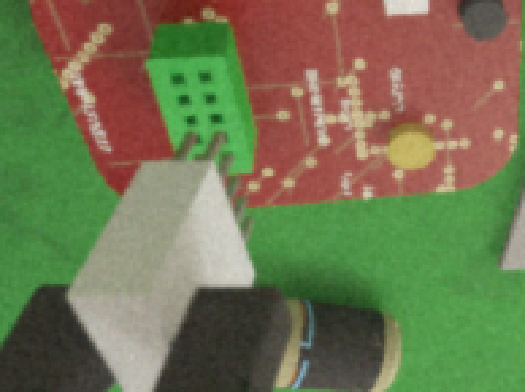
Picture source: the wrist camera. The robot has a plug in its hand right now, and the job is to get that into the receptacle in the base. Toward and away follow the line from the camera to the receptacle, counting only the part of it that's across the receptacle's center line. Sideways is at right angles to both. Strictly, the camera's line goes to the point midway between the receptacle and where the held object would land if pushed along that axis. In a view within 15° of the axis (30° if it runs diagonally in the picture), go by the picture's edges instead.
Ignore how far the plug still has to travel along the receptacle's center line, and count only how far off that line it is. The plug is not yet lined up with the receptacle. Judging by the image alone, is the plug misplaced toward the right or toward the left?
Toward the right
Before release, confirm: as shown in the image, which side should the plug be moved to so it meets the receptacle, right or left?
Left
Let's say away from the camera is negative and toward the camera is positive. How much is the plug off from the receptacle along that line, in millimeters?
+3.0 mm
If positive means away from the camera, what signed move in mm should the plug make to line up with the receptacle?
+3.0 mm
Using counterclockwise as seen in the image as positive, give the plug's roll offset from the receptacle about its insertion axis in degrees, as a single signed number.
4
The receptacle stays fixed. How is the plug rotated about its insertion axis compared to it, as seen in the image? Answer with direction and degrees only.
counterclockwise 4 degrees
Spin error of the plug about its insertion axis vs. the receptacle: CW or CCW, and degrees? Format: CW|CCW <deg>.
CCW 4
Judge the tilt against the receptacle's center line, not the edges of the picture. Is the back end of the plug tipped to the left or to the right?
left
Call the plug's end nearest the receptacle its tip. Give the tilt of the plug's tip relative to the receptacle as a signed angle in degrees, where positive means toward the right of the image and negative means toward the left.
+11°
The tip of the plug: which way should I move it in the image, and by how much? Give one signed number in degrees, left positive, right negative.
11°
